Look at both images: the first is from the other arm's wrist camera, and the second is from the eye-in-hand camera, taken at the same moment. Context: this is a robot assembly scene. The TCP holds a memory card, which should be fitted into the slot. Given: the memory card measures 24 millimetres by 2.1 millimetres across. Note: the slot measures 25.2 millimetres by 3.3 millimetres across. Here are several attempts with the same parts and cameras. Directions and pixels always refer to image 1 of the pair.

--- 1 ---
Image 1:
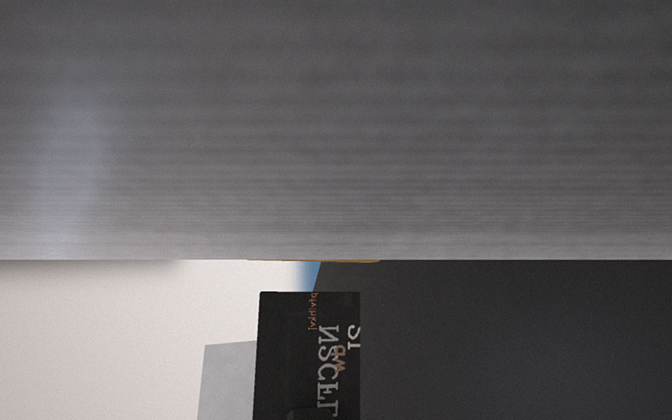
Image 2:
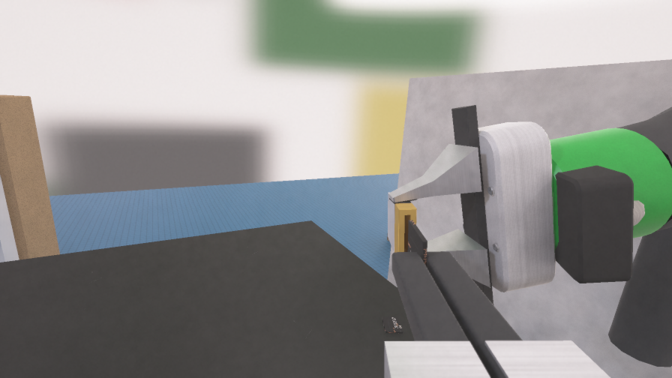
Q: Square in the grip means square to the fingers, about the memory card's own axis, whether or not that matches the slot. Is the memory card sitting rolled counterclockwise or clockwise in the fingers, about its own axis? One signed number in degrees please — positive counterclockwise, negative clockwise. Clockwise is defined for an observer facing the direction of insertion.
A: 0.0

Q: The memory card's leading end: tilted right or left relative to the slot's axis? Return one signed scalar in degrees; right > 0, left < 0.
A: 0.0

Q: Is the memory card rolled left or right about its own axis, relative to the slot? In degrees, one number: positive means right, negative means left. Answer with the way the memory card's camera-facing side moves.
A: 0.0

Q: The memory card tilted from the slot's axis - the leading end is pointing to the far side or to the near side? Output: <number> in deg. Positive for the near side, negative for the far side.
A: 0.0

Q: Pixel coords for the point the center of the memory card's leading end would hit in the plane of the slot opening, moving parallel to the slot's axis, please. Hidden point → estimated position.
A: (311, 261)

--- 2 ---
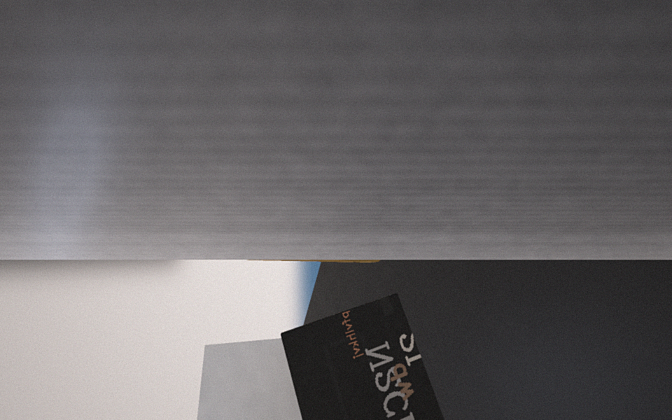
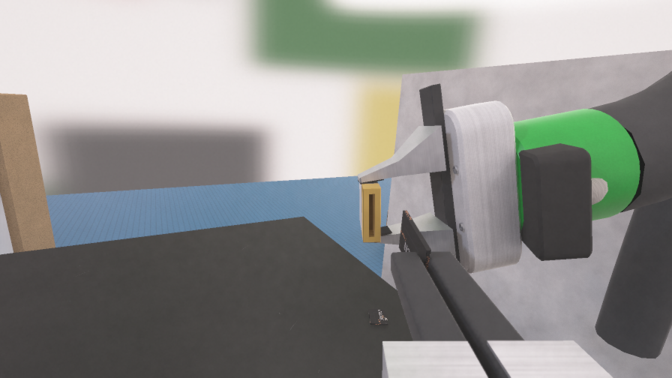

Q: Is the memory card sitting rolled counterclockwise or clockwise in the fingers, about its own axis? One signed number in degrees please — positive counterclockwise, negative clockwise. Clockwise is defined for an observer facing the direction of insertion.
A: -1.4

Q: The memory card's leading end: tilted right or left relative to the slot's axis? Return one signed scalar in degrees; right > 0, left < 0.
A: -18.7

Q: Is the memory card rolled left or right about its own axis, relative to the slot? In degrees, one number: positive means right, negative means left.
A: 0.0

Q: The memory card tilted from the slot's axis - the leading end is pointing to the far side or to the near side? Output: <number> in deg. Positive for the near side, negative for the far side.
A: -7.1

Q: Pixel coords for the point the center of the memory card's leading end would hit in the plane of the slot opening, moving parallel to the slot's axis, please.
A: (341, 259)
